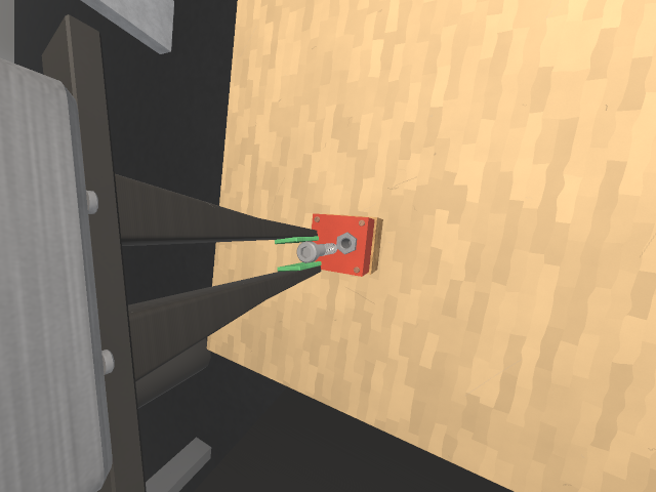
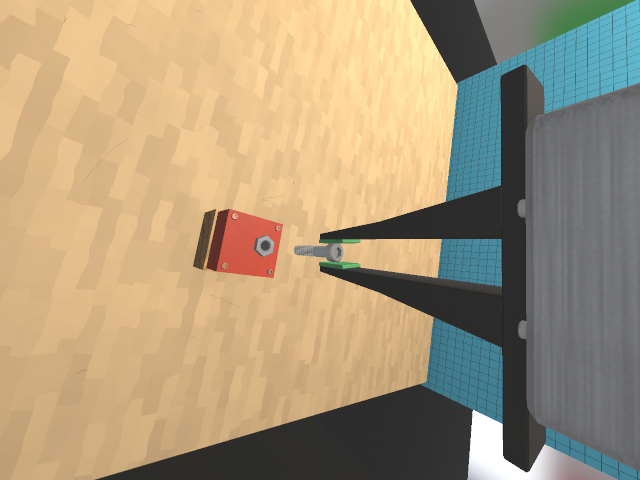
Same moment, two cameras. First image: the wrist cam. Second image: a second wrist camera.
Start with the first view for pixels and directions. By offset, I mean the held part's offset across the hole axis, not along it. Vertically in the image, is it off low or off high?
Low
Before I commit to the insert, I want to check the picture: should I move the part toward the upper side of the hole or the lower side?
Move it toward the upper side in the picture.
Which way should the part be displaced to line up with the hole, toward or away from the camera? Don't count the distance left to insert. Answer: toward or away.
away
